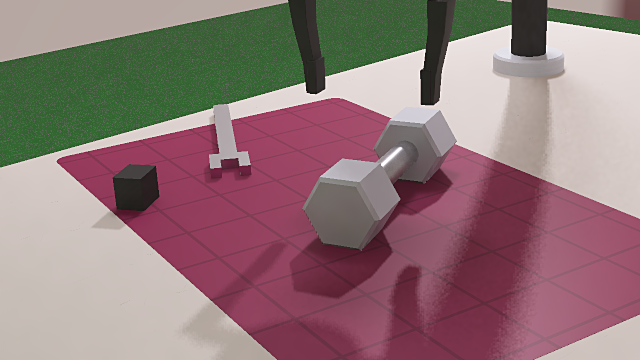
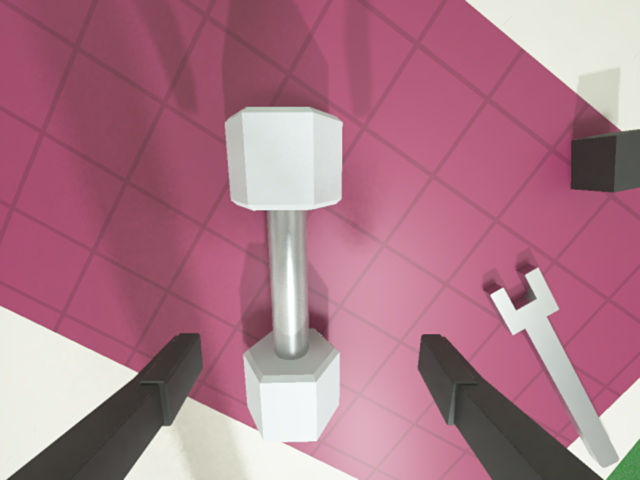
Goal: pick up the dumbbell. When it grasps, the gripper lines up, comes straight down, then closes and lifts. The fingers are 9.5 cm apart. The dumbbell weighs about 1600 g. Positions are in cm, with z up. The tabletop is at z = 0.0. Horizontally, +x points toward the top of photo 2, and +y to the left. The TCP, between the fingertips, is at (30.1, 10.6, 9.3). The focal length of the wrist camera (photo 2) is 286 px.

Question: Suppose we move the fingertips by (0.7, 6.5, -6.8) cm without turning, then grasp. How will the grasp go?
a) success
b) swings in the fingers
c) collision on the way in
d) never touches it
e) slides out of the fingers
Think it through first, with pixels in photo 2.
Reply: Open fingertips: (139, 279) and (285, 280)
Their height above the table: 2.5 cm
Way in: a finger hits the dumbbell at (288, 302).
Answer: c

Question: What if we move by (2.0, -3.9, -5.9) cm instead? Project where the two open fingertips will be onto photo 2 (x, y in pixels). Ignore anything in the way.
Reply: (297, 263) and (448, 265)

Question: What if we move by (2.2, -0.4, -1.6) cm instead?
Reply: (219, 289) and (419, 290)

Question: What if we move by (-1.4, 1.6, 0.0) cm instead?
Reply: (168, 380) and (381, 380)

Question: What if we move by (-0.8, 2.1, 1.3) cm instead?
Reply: (139, 389) and (378, 389)

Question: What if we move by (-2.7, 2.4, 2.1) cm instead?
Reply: (124, 448) and (371, 446)

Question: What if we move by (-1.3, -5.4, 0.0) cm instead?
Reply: (325, 374) and (532, 374)

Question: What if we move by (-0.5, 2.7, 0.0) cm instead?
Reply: (142, 361) and (358, 362)
